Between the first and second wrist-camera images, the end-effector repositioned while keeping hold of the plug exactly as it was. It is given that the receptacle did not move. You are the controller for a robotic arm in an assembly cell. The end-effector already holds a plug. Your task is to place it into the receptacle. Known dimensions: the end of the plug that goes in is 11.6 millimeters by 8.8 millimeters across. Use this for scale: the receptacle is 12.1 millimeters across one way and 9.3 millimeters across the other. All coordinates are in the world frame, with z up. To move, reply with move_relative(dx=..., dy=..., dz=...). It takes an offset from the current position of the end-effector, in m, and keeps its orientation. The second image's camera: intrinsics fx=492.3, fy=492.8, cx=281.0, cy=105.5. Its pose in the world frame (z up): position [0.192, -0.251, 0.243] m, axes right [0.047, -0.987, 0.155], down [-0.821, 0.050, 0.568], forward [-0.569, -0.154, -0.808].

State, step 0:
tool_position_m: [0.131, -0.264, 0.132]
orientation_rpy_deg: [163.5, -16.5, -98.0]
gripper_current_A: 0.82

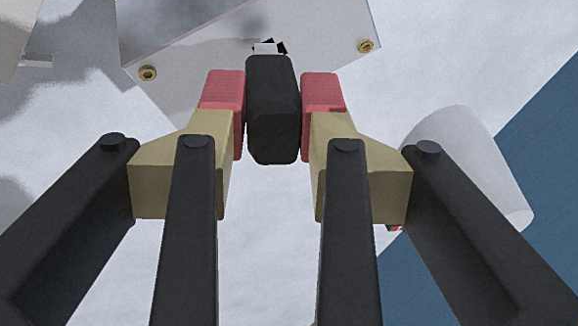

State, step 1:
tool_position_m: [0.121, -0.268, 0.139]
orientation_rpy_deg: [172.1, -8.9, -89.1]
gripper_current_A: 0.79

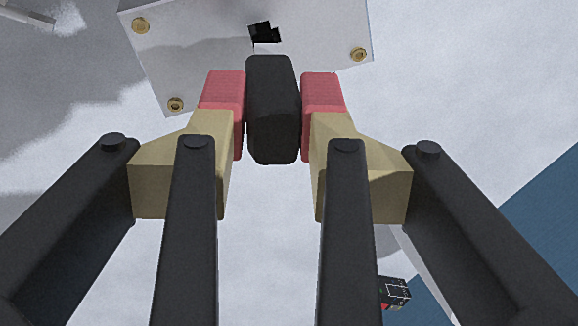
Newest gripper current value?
0.79 A

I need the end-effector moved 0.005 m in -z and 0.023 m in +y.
move_relative(dx=0.000, dy=0.023, dz=-0.005)
